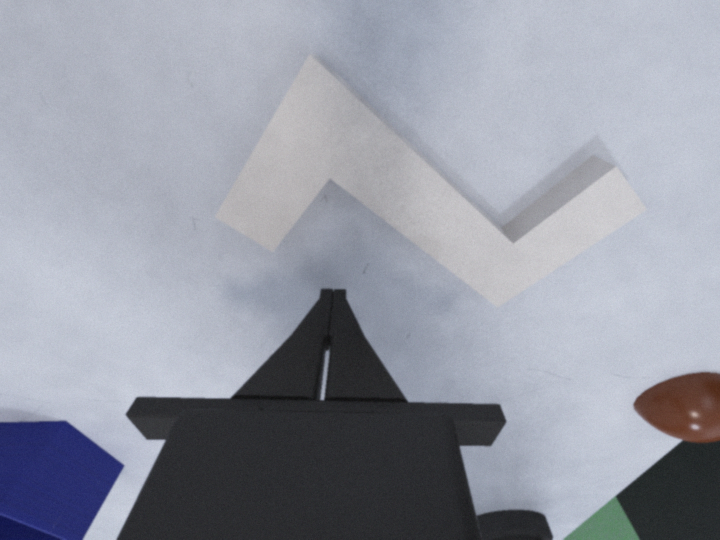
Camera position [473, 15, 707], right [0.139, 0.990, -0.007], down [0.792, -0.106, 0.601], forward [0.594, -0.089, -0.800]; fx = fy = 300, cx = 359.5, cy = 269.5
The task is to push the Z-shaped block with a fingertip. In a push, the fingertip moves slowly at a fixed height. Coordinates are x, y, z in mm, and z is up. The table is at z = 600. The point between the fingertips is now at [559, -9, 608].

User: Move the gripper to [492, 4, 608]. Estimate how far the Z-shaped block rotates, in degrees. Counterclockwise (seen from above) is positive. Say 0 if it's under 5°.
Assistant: -17

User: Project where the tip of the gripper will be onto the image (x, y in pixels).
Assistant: [335, 129]

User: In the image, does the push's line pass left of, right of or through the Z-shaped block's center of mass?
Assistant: Left of it

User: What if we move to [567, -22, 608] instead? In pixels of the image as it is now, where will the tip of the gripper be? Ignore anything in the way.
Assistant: [310, 311]

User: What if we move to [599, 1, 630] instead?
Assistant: [368, 390]
